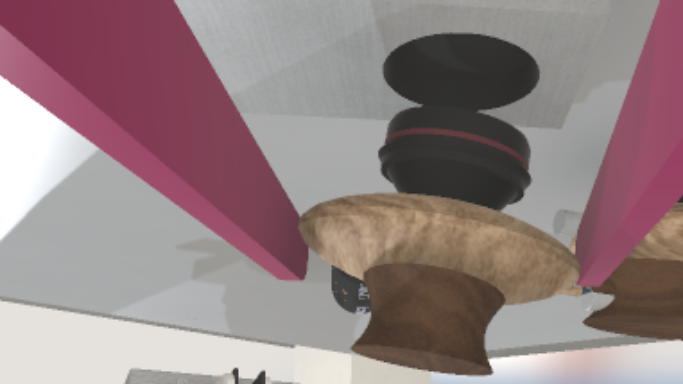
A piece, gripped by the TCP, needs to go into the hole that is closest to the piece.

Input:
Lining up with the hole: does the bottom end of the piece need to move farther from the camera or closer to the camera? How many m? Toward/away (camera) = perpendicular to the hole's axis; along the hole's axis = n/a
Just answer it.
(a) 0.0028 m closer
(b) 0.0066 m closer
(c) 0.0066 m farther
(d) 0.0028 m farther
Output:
b
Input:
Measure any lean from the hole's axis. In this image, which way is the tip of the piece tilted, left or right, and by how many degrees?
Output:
Right, 8 degrees
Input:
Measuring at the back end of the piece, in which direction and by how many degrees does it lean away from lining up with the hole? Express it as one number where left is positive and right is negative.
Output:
+8°
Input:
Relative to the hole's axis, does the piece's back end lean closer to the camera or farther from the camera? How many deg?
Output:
4° farther
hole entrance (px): x=461, y=75
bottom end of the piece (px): x=460, y=135
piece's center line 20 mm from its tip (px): x=444, y=229
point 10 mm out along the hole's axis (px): x=460, y=123
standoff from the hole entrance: 0.0095 m
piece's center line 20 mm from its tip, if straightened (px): x=458, y=229
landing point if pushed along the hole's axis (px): x=461, y=91
